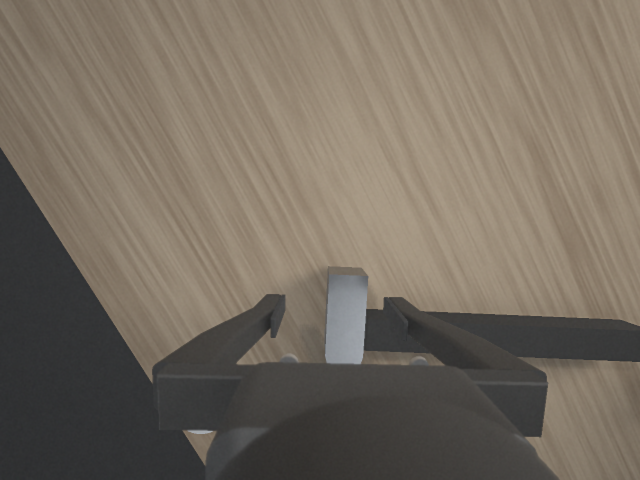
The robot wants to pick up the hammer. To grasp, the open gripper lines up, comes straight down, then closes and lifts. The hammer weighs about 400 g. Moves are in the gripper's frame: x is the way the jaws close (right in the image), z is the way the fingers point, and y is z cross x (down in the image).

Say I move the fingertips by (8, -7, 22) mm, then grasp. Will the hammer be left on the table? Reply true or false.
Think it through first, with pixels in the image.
Open fingertips: (302, 280) and (387, 282)
Their height above the table: 17 mm
Way in: clear.
The fingers overlap it by 8 mm from their tips.
Width at the pads: 24 mm
Once gripped, the pads press on it head-on.
Weight: about 400 g
Center of mass: (362, 326), 36 mm horizontally from the middle of where it's gripped
The pads can hold that.
Answer: false

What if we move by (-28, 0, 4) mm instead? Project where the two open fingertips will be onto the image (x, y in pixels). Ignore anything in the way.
(239, 298) and (333, 300)

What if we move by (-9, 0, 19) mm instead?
(275, 291) and (361, 293)

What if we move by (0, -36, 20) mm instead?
(290, 236) and (378, 238)
